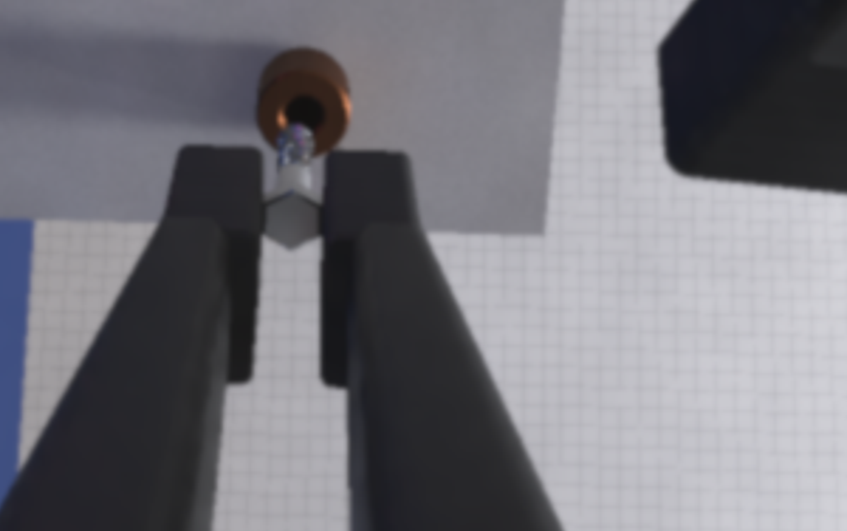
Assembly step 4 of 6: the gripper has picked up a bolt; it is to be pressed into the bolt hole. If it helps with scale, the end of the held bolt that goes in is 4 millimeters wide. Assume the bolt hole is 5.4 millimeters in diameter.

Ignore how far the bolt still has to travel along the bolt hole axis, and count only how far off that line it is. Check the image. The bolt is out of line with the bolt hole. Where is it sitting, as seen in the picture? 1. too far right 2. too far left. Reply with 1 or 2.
2
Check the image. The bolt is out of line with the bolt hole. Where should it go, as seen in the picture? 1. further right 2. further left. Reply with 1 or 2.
1
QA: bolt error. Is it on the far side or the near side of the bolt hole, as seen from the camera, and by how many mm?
Near side, 4 mm
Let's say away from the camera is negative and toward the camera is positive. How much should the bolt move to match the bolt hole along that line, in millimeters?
-4 mm
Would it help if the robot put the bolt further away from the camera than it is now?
Yes
